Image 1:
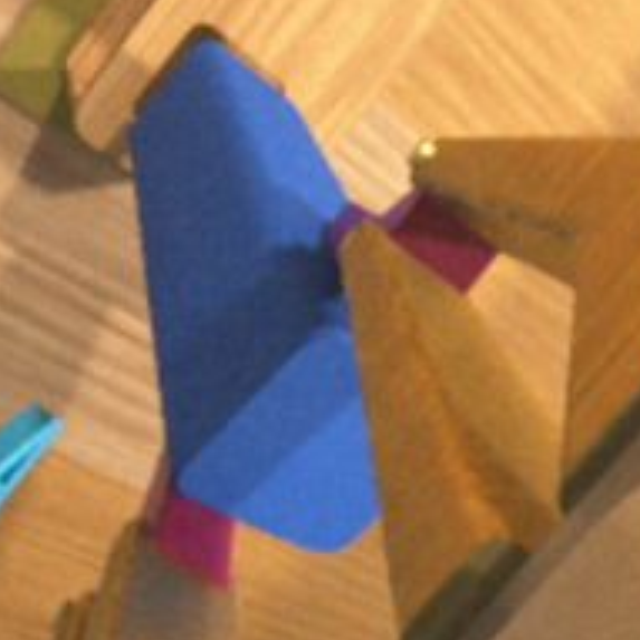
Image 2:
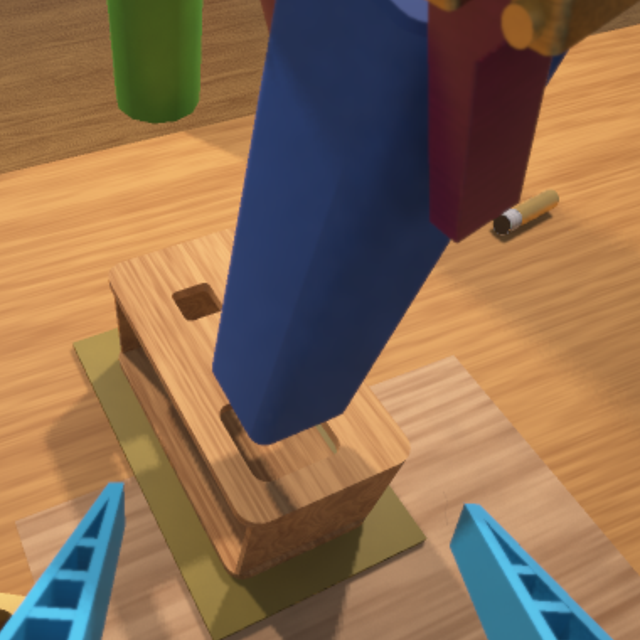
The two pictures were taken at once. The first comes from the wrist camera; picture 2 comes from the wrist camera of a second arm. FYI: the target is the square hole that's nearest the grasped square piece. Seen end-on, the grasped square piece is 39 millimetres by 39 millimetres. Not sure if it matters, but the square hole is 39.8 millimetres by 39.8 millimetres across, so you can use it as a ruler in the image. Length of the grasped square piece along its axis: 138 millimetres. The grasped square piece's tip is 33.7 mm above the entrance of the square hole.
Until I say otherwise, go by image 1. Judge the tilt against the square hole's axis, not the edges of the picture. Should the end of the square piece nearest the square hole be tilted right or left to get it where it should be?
left
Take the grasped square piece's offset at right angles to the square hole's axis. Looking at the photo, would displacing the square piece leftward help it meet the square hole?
No
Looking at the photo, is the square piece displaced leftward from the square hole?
Yes
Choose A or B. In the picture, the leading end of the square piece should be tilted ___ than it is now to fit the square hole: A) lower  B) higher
A
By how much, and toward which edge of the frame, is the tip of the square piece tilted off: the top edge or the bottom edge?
4° toward the top edge
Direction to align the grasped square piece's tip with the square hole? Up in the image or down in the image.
Down
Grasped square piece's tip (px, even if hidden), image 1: [214, 124]
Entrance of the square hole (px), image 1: [209, 101]
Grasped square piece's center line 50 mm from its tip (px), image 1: [241, 203]
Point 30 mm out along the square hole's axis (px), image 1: [228, 131]
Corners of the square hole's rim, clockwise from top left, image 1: [199, 14], [291, 89], [219, 180], [124, 114]
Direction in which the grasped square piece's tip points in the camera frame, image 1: [-0.22, -0.54, 0.81]
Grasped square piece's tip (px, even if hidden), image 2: [277, 387]
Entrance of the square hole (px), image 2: [278, 429]
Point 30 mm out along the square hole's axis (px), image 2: [290, 386]
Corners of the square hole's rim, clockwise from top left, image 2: [214, 409], [295, 377], [345, 449], [259, 486]
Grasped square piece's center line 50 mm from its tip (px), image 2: [311, 298]
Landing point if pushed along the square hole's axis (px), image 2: [265, 435]
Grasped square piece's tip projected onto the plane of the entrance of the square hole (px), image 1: [194, 91]
